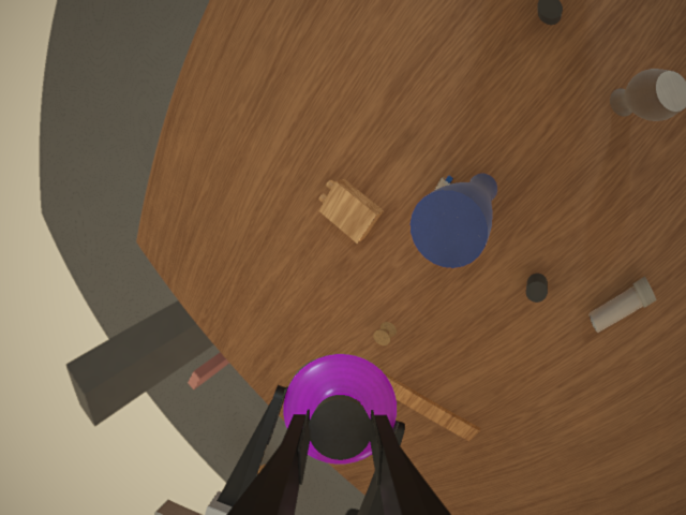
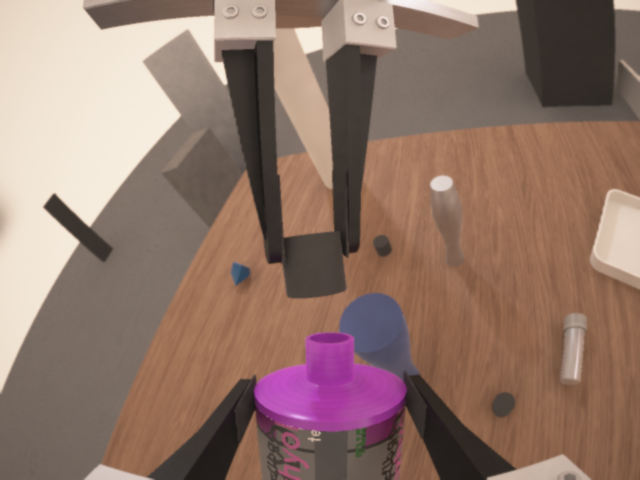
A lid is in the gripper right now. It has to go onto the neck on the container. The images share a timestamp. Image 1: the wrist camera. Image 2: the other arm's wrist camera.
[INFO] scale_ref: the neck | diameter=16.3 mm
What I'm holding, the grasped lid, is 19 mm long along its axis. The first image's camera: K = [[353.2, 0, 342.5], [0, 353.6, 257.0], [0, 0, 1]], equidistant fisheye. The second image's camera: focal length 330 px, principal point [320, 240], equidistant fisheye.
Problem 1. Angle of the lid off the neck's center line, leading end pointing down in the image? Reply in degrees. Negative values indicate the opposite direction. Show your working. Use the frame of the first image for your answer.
Leading end at [340, 420]
10 mm back along its center line: [340, 425]
If it were straight, that would be at [343, 425]
The difference has a component of 0.1 px up in the image
At about 2.84 px/mm, that's 0.1 / 2.84 = 0.0 mm
Its tail end leans asin(0.0 / 10) = 0° that way
=> 0
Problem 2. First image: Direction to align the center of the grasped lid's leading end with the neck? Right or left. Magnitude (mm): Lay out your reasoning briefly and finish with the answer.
Leading end at [340, 420], neck at [346, 415]
Gap along the axis ≈ 15.5 mm
Pushed straight on, it lands at [335, 415]
Its miss has a component of 10.4 px left
Scale that way ≈ 2.46 px/mm
Offset = 10.4 / 2.46 = 4.2 mm
=> Right, 4.2 mm
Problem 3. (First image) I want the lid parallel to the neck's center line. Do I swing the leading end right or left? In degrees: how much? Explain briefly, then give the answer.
Leading end at [340, 420]
10 mm back along its center line: [340, 425]
If it were straight, that would be at [343, 425]
The difference has a component of 3.4 px left
At about 2.98 px/mm, that's 3.4 / 2.98 = 1.1 mm
Its tail end leans asin(1.1 / 10) = 6° that way, so its leading end points right
=> Left, 6°
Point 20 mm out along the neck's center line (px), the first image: [353, 423]
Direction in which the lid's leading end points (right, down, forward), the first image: [-0.01, 0.30, 0.95]
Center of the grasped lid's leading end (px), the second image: [316, 292]
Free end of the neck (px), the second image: [329, 337]
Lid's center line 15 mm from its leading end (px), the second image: [311, 247]
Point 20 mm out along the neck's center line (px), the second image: [329, 278]
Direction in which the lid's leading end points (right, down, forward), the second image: [0.12, 0.99, -0.02]
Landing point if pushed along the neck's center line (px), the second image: [317, 338]
